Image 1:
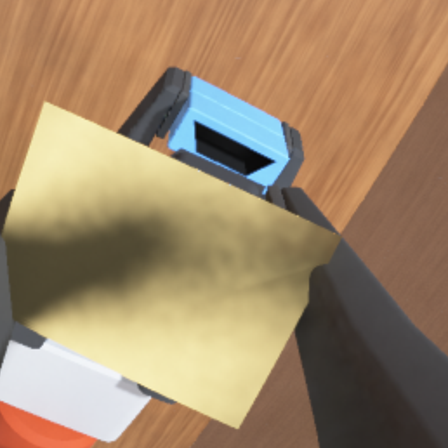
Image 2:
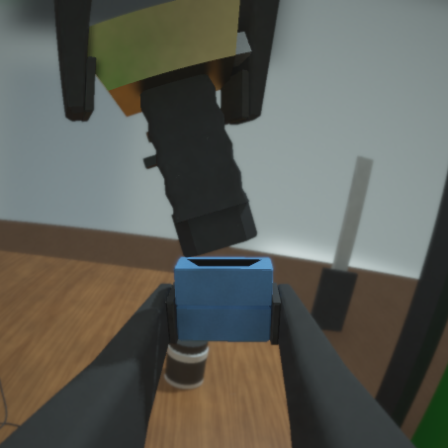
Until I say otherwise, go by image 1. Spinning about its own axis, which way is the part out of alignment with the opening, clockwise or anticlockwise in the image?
It's out anticlockwise.
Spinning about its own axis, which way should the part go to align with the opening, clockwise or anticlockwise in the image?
It should go clockwise.
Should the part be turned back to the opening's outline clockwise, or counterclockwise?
clockwise
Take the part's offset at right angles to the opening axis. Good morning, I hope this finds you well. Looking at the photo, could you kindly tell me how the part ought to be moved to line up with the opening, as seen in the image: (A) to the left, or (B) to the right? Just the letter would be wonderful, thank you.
B
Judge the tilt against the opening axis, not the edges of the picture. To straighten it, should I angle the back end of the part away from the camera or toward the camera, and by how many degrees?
Away from the camera, 17 degrees
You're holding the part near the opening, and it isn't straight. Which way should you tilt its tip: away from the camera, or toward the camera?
toward
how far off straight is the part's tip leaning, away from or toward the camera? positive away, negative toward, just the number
+17°
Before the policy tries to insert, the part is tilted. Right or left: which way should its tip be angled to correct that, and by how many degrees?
Left, 9 degrees
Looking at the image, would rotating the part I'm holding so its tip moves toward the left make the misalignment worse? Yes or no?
No
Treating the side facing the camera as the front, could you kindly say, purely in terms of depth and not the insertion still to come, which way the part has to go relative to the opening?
Toward the front
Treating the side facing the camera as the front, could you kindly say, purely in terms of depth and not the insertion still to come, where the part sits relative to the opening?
Behind it
